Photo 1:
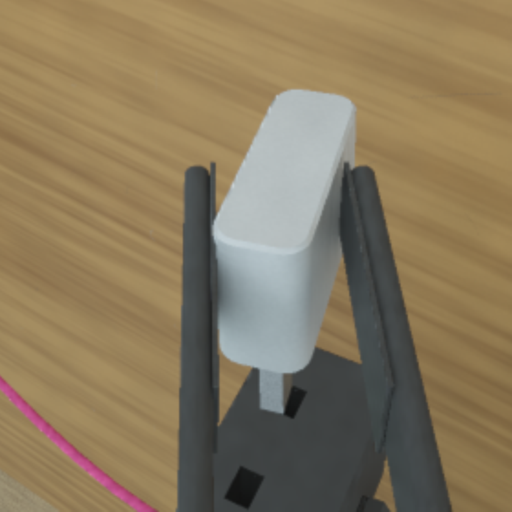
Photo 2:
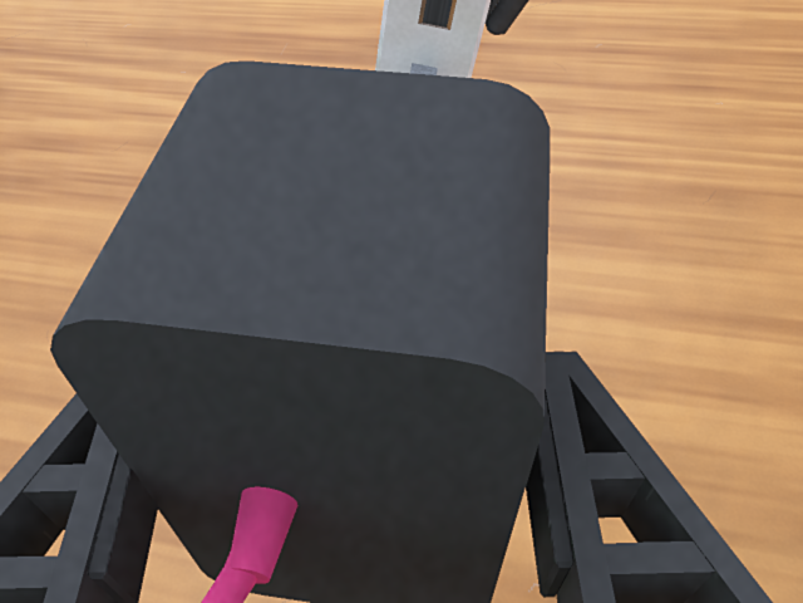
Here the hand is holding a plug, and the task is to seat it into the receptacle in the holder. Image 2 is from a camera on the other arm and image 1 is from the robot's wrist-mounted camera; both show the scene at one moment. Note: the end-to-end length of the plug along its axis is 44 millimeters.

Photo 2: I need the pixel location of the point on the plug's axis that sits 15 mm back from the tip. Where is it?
x=432, y=26

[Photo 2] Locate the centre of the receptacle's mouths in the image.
x=338, y=254

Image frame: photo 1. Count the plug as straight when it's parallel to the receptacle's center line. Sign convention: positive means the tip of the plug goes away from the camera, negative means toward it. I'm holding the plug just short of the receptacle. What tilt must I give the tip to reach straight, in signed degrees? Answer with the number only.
2

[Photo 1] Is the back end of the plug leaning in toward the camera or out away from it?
away

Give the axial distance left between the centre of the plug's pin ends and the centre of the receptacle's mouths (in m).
0.0303

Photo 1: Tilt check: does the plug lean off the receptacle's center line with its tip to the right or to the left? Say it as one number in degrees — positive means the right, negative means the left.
1

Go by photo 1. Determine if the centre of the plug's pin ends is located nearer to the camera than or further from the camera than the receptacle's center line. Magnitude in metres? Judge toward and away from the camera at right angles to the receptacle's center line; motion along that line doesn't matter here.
0.0022 m nearer

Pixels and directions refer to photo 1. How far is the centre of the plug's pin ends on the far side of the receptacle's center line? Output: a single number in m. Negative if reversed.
-0.0022

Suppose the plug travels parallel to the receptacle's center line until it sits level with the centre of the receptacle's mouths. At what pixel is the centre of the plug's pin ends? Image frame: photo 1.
x=289, y=452

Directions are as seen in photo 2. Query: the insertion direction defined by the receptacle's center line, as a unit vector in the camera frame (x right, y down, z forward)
[-0.14, 0.77, -0.62]

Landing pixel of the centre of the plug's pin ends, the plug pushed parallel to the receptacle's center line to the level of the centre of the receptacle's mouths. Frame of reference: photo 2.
x=384, y=257

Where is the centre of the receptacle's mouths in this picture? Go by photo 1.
x=267, y=442

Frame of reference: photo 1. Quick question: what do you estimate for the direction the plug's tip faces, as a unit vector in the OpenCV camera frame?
[0.05, 0.88, 0.48]

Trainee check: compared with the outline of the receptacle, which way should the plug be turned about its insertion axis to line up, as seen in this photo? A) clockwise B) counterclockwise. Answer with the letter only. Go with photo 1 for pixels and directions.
A

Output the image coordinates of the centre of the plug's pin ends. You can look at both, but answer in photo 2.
x=422, y=85

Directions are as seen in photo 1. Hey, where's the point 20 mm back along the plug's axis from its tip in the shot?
x=291, y=269

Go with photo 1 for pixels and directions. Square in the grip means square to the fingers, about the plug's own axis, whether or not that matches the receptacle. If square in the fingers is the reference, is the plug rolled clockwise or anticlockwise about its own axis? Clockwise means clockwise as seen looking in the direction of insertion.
clockwise

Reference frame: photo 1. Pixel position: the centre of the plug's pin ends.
x=292, y=350

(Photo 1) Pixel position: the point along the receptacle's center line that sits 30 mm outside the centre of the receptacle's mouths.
x=268, y=341

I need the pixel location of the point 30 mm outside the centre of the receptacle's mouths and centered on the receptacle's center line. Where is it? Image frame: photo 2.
x=385, y=85

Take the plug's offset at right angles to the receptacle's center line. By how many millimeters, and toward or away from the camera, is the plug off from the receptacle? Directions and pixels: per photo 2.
1.4 mm toward the camera.
